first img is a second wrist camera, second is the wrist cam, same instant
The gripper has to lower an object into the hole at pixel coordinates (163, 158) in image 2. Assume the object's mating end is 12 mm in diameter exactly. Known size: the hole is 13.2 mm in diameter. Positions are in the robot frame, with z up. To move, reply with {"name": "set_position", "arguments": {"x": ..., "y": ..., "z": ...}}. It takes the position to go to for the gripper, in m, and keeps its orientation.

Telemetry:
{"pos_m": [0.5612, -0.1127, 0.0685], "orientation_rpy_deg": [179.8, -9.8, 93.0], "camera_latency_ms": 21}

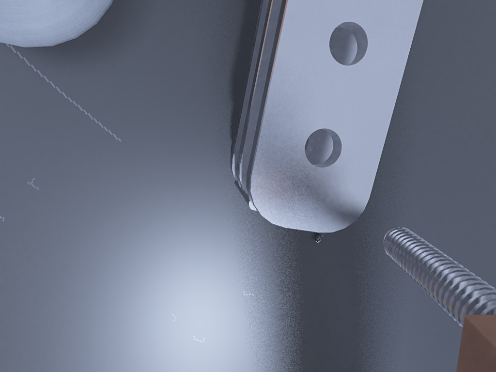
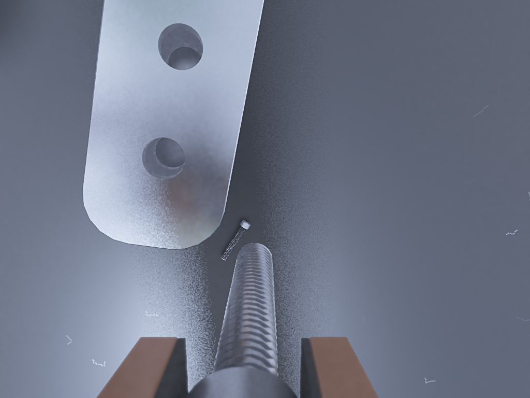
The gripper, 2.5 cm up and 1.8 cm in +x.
{"name": "set_position", "arguments": {"x": 0.5792, "y": -0.1127, "z": 0.0935}}
